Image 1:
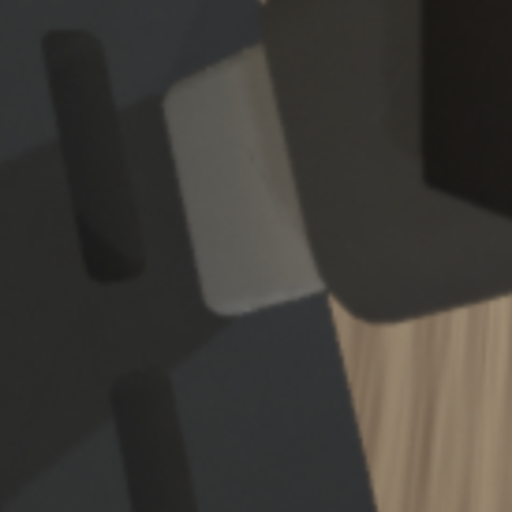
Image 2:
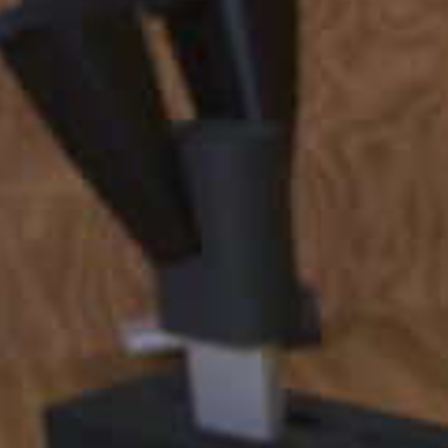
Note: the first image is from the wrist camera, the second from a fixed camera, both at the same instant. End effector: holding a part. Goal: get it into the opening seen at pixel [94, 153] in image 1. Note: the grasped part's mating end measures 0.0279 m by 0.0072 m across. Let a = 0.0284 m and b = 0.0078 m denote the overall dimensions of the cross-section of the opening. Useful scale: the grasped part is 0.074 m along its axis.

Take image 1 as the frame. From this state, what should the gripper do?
Move the part 9.6 mm up in the image and 11.8 mm toward the camera. Then slide it straight in.
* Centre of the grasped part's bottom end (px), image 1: (206, 198)
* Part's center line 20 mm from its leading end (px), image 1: (327, 153)
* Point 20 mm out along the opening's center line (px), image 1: (215, 99)
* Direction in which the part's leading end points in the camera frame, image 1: [-0.79, 0.30, 0.54]
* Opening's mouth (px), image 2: (300, 420)
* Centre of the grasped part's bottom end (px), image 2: (241, 430)
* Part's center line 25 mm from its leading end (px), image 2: (230, 330)
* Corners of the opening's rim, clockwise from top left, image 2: (250, 415), (273, 407), (350, 425), (327, 433)
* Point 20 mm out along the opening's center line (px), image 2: (292, 341)
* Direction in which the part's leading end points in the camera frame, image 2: [0.07, 0.93, 0.36]
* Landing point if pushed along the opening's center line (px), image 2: (241, 430)
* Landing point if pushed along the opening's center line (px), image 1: (205, 199)
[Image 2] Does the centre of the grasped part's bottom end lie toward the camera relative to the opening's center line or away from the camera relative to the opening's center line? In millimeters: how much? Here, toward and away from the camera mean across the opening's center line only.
4.0 mm toward
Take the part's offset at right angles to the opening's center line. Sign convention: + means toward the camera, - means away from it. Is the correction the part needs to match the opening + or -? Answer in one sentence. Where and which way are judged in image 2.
The correction is -.
